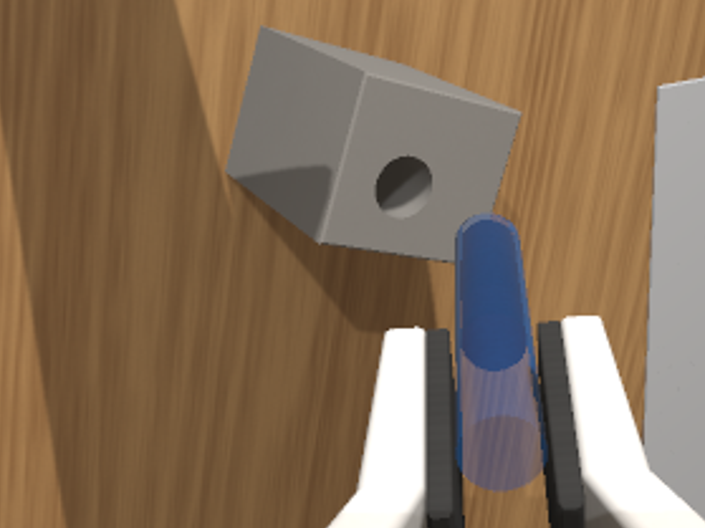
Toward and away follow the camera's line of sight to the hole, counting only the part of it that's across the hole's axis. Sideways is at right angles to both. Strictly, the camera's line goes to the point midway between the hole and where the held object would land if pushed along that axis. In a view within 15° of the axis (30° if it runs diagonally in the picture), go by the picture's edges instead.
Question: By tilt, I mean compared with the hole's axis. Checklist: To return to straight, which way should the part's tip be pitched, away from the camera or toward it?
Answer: The tip should be pitched 23° toward the camera.

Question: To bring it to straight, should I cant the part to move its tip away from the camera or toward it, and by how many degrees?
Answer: Tip toward the camera, 23°

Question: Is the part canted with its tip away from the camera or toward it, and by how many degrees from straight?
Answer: Tip away from the camera, 23°

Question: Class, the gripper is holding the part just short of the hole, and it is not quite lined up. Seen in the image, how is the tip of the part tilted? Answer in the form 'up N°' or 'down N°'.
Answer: up 20°

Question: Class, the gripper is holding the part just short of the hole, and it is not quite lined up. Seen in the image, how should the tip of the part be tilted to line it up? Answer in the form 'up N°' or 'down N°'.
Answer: down 20°
